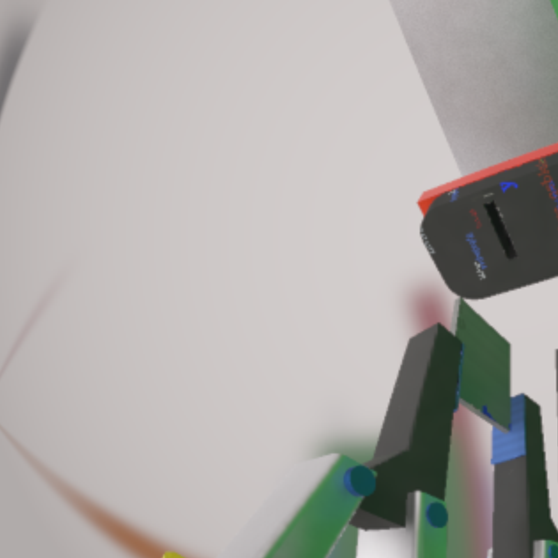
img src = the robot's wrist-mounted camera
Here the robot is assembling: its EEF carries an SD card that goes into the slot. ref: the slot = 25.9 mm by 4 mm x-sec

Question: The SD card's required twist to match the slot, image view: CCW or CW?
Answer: CW
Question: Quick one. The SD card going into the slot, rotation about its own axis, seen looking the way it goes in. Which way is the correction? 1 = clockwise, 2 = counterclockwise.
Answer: 1
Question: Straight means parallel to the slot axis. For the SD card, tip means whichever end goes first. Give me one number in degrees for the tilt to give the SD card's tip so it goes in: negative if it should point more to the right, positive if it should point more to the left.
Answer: -3°
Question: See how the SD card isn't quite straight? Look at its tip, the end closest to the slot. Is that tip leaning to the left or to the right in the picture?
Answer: Left
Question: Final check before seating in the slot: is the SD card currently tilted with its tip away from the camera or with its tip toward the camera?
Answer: It is tilted with its tip 4° toward the camera.
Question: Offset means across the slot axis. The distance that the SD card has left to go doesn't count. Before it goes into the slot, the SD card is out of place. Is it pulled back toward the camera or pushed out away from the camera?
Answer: Pushed out
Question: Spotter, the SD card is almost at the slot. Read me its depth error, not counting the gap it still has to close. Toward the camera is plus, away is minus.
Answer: -6.7 mm
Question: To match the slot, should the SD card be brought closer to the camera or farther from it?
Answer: Closer
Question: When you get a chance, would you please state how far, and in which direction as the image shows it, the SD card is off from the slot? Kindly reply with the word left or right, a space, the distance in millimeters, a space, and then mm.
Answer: left 2.0 mm
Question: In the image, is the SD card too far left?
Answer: Yes
